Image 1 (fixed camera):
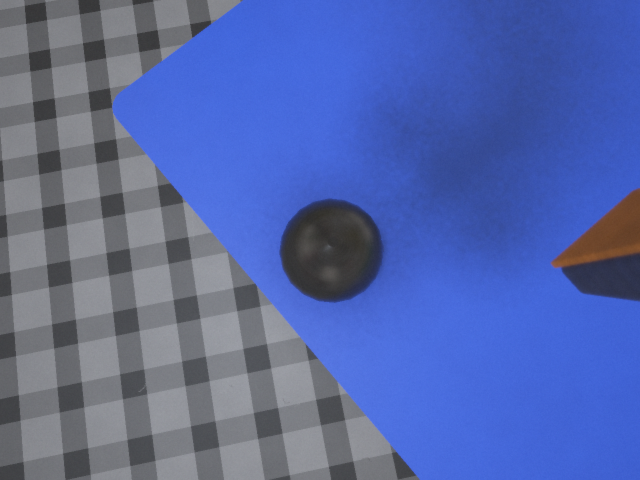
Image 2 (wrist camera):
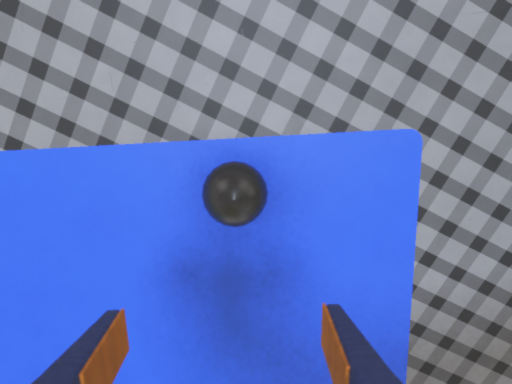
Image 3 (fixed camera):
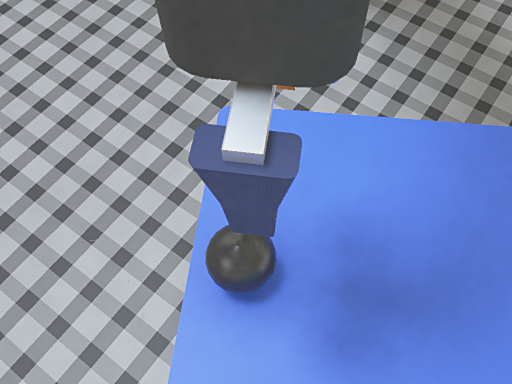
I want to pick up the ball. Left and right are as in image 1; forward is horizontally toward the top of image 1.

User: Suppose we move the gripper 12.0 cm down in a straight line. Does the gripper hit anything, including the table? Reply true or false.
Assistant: false
